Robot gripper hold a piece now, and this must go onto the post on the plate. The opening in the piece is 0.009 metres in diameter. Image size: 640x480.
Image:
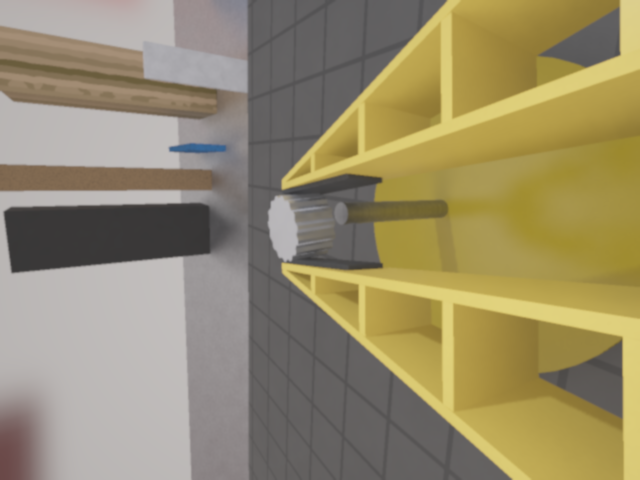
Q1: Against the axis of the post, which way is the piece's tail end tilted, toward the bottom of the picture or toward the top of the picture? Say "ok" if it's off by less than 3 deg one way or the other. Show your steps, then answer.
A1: Leading end at (317, 223)
10 mm back along its center line: (294, 227)
If it were straight, that would be at (294, 225)
The difference has a component of 2.0 px toward the bottom of the picture
At about 2.75 px/mm, that's 2.0 / 2.75 = 0.7 mm
Its tail end leans asin(0.7 / 10) = 4° that way, so its leading end points toward the top of the picture
Final answer: down

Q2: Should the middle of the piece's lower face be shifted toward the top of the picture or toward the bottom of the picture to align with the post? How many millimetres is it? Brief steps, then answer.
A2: Leading end at (317, 223), post at (341, 213)
Gap along the axis ≈ 10.1 mm
Pushed straight on, it lands at (339, 222)
Its miss has a component of 8.8 px toward the bottom of the picture
Scale that way ≈ 2.56 px/mm
Offset = 8.8 / 2.56 = 3.4 mm
Final answer: up, 3.4 mm

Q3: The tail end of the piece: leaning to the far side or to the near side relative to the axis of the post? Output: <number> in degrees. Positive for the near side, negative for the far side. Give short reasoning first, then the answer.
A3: If it were straight, the piece would be seen about 58° from end-on
It's seen about 59° from end-on
Its tail end leans 59 - 58 = 1° to the far side, so its leading end points to the near side
Final answer: -1

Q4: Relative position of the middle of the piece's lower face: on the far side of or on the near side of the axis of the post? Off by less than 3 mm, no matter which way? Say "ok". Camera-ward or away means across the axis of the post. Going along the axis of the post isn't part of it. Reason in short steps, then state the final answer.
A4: Leading end at (317, 223), post at (341, 213)
Gap along the axis ≈ 10.1 mm
Pushed straight on, it lands at (339, 222)
Its miss has a component of 2.0 px to the far side
Scale that way ≈ 1.5 px/mm
Offset = 2.0 / 1.5 = 1.3 mm
Final answer: ok

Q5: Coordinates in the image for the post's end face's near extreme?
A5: (347, 213)

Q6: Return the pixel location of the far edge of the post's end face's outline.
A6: (334, 214)

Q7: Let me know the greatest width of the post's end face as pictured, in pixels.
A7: 22 px

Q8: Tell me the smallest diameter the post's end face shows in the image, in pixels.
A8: 13 px

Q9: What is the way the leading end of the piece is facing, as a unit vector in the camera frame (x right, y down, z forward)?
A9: [0.85, -0.15, 0.50]

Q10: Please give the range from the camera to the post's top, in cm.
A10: 14.1 cm

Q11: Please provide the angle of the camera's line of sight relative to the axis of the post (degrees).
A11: 54 deg
